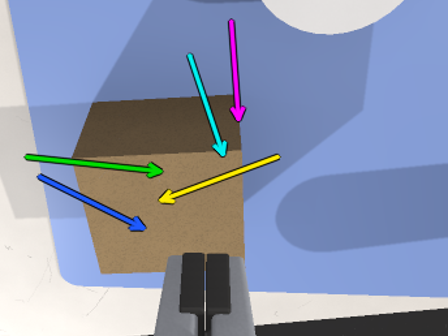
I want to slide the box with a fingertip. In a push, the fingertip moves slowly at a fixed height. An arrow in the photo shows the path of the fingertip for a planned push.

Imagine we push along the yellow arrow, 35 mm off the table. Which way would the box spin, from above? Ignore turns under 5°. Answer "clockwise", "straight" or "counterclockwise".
straight
